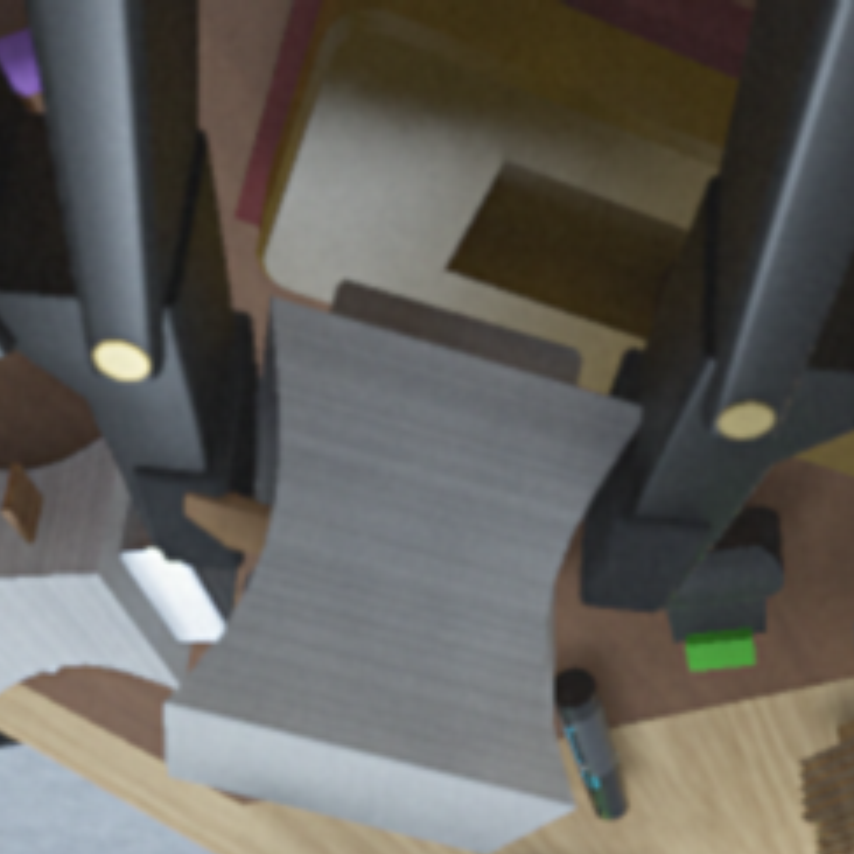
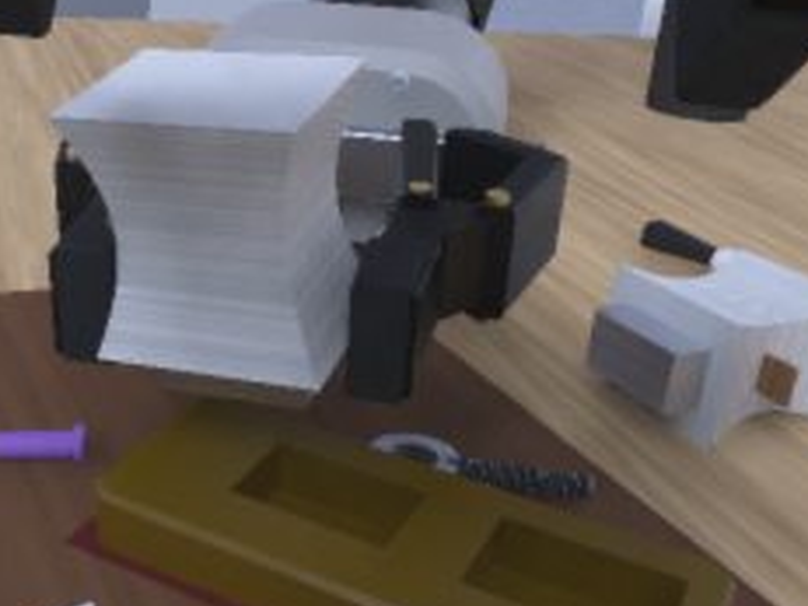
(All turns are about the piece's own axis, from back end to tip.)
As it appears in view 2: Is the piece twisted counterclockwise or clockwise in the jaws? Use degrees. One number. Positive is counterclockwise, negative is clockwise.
-9

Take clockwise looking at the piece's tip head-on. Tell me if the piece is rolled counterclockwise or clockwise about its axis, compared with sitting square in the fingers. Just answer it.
counterclockwise

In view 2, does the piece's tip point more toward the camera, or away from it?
away

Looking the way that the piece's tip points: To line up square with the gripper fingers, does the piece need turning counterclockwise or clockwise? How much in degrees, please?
counterclockwise, 9°

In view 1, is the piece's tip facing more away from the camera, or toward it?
away
